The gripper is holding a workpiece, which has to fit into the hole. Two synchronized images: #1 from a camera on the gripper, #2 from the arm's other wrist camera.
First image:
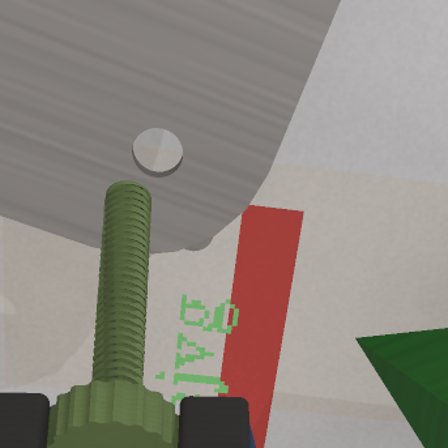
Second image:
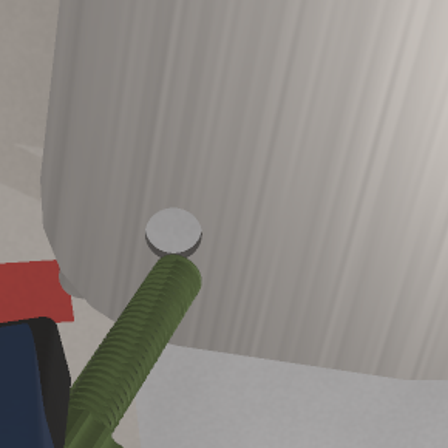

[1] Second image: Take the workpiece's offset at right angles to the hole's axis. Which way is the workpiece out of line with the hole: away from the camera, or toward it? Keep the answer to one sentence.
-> It is out of line toward the camera.
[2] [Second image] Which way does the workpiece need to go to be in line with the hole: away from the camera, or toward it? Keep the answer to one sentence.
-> It needs to go away from the camera.
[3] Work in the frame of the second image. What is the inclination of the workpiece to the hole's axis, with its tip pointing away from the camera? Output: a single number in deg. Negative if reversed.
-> -3
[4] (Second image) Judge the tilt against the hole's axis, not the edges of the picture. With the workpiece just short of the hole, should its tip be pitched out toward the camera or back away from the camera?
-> Back away from the camera
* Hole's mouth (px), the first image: [157, 153]
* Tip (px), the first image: [128, 196]
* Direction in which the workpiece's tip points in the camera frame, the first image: [-0.02, -0.86, 0.51]
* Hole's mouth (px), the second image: [173, 234]
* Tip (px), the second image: [178, 276]
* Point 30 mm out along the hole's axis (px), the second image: [175, 391]
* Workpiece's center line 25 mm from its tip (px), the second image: [78, 430]
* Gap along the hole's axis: 14 mm
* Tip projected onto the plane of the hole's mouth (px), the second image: [177, 211]
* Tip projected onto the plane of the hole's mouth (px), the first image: [136, 145]
